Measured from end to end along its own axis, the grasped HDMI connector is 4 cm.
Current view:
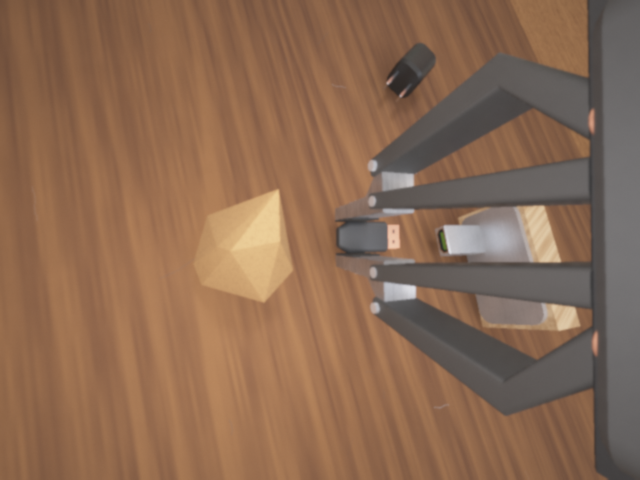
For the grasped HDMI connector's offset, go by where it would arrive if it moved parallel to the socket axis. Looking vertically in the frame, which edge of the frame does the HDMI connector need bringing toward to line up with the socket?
The bottom edge
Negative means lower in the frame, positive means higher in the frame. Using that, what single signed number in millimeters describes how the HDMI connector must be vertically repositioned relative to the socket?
-3.5 mm
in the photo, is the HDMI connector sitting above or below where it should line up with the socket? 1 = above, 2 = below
1
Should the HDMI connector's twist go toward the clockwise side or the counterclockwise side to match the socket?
counterclockwise
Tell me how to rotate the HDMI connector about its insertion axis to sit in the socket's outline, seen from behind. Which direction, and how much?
Counterclockwise, 14 degrees
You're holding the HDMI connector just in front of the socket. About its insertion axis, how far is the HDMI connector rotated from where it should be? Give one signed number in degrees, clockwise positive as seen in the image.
+14°
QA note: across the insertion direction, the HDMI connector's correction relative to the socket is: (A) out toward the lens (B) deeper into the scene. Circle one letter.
A
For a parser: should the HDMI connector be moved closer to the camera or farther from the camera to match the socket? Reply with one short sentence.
It should be moved closer to the camera.
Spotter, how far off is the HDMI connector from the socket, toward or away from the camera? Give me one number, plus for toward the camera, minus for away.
-2.4 mm
